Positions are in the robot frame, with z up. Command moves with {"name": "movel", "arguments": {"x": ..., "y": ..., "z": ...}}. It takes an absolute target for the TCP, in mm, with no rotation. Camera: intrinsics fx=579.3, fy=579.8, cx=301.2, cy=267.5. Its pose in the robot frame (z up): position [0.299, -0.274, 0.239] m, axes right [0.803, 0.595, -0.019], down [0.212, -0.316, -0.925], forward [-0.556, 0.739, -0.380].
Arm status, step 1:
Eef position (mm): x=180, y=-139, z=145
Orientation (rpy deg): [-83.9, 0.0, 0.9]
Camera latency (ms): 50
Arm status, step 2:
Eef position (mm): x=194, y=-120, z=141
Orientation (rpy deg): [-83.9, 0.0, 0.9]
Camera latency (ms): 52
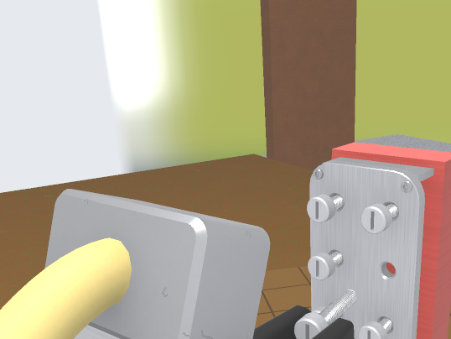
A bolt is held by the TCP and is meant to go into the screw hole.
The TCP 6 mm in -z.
{"name": "movel", "arguments": {"x": 194, "y": -120, "z": 135}}

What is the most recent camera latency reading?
52 ms

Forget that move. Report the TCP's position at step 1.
x=180, y=-139, z=145

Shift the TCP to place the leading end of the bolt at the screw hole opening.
{"name": "movel", "arguments": {"x": 193, "y": -89, "z": 141}}
